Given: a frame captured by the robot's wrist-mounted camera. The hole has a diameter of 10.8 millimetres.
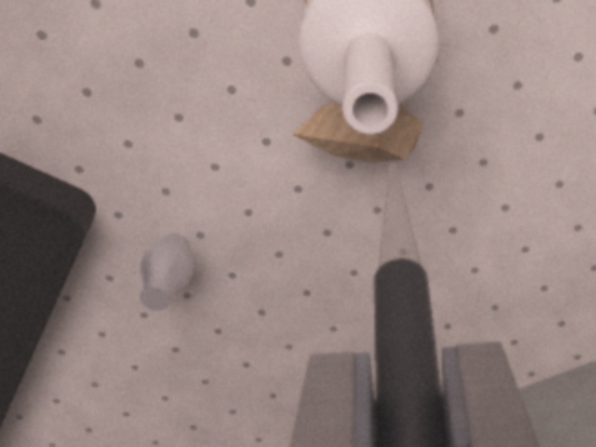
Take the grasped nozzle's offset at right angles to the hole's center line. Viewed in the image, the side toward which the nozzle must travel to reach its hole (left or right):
Left
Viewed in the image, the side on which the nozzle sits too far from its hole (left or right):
Right
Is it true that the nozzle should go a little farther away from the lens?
Yes
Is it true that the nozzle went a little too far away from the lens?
No
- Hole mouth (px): [370, 109]
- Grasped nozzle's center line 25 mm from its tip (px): [396, 219]
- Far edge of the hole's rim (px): [371, 126]
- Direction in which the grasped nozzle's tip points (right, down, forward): [-0.03, -0.56, 0.83]
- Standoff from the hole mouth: 43.7 mm
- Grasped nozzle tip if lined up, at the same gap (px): [371, 179]
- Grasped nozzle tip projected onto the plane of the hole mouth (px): [388, 97]
